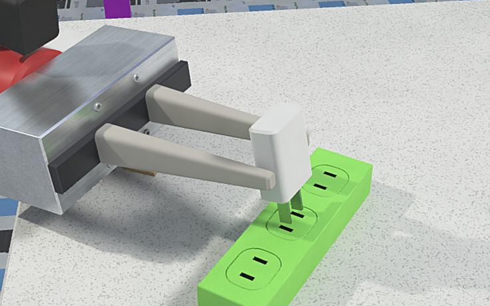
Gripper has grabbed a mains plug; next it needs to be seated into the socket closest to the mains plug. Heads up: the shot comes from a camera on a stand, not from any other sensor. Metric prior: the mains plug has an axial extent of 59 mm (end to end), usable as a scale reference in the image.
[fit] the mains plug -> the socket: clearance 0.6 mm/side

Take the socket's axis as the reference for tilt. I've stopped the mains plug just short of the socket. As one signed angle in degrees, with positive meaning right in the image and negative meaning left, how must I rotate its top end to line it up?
10°
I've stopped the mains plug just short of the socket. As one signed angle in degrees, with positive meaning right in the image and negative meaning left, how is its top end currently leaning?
-10°
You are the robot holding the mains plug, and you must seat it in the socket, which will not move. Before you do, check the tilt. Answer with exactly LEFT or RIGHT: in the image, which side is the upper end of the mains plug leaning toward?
LEFT
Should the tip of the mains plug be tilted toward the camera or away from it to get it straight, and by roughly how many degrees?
Away from the camera, 6°
